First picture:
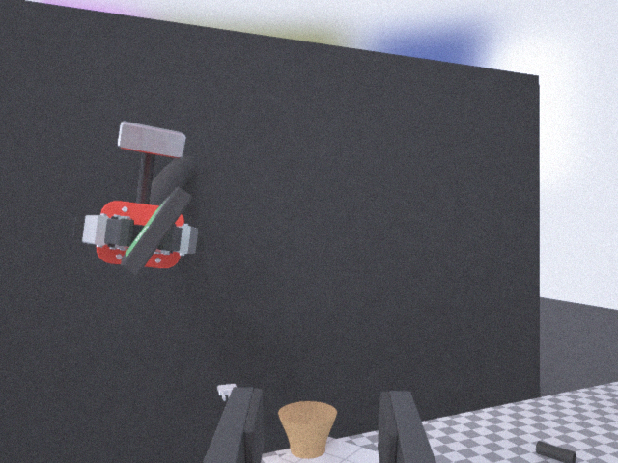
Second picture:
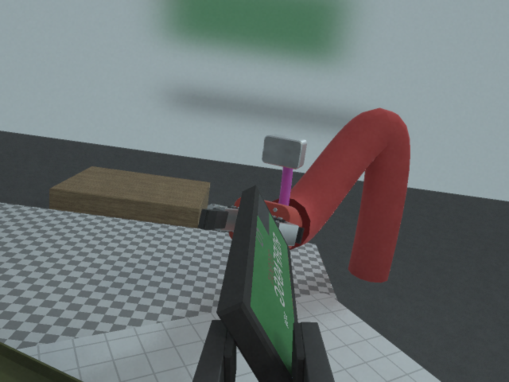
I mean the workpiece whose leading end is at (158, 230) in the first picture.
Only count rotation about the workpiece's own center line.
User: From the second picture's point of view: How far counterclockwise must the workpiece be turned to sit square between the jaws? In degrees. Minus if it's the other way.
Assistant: -27
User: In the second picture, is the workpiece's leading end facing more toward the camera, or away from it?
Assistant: Away
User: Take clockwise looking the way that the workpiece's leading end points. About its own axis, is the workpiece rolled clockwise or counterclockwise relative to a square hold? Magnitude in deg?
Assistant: Counterclockwise, 27 degrees
